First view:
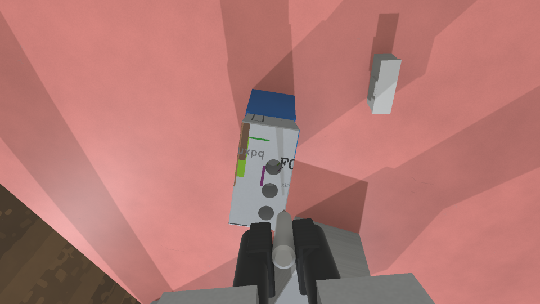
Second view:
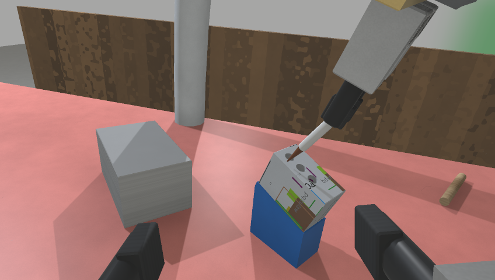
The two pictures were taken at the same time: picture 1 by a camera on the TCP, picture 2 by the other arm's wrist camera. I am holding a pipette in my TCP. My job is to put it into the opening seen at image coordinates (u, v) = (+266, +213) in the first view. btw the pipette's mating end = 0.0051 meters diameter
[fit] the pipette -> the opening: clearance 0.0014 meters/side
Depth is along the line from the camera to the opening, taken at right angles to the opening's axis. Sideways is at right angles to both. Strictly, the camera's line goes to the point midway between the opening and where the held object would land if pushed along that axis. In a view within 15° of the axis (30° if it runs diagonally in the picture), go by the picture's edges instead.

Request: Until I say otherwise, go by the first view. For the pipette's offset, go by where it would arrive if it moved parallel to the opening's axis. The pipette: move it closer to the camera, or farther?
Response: Farther
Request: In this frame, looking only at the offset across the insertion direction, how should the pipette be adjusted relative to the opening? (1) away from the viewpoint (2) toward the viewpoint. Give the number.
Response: 1
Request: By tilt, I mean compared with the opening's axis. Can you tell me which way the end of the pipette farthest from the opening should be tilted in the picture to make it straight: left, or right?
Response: Right
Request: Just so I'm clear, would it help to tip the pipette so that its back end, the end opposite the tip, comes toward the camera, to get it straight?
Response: No
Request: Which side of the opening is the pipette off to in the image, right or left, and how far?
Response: Right, 9.0 mm
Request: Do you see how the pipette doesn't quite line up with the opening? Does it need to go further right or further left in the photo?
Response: It needs to go further left.
